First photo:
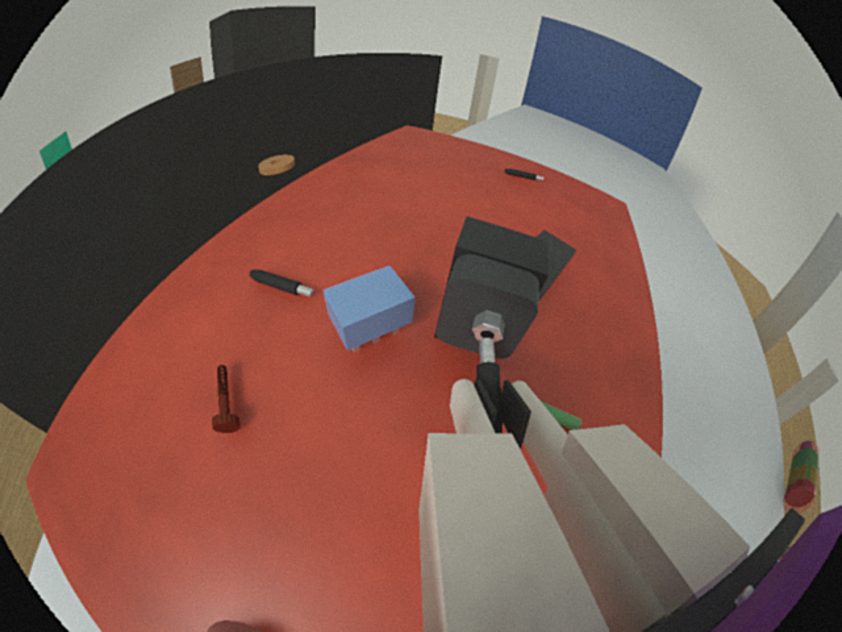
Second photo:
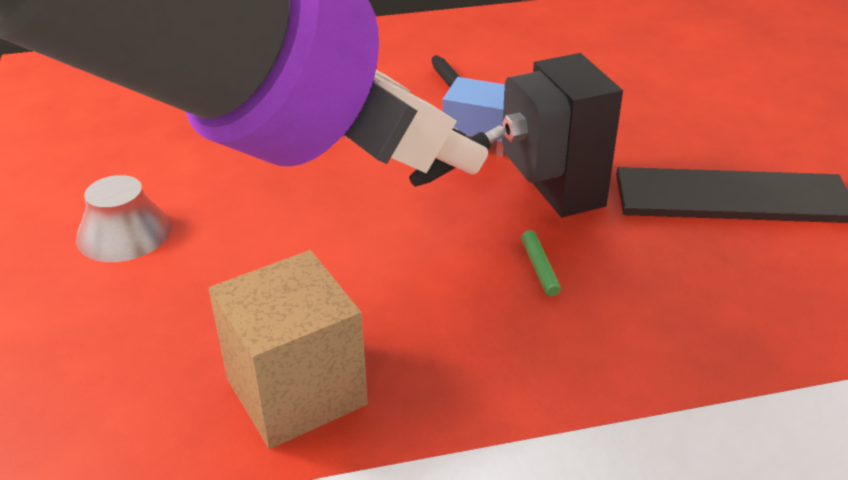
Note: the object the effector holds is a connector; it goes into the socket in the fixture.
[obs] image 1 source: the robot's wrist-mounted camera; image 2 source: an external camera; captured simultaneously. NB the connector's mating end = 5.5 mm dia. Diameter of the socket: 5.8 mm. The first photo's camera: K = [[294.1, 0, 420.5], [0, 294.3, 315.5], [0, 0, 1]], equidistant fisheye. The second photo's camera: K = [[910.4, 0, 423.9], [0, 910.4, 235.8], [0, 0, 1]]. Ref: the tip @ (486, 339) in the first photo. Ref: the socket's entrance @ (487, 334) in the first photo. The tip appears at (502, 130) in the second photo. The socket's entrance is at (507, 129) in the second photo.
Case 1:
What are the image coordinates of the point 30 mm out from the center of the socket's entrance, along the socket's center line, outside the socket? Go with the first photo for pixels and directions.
(472, 403)
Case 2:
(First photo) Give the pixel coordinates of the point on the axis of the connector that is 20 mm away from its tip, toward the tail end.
(488, 389)
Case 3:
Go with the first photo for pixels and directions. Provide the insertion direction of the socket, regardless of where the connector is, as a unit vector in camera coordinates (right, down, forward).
[0.29, -0.73, 0.61]
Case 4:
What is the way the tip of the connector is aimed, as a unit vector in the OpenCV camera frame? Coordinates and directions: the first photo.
[0.04, -0.86, 0.51]
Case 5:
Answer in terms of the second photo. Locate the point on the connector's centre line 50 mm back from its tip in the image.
(416, 179)
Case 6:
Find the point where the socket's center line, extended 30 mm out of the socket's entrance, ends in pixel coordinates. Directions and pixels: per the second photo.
(447, 141)
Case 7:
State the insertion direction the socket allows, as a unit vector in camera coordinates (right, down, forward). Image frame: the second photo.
[0.93, -0.23, 0.28]
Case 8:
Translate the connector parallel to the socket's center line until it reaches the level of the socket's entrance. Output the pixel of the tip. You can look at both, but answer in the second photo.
(507, 129)
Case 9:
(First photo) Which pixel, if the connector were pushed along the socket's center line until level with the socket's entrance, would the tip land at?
(487, 334)
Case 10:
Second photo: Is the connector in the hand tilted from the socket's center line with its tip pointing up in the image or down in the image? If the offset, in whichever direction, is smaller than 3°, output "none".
Up
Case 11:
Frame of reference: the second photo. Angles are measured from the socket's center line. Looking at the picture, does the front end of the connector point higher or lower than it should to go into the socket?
higher
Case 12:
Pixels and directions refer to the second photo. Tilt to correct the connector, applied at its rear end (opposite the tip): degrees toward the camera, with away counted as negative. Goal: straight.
-8°
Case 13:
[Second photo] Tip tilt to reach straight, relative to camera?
8° toward the camera.
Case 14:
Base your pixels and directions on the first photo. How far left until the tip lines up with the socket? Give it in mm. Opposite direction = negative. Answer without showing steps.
0.0
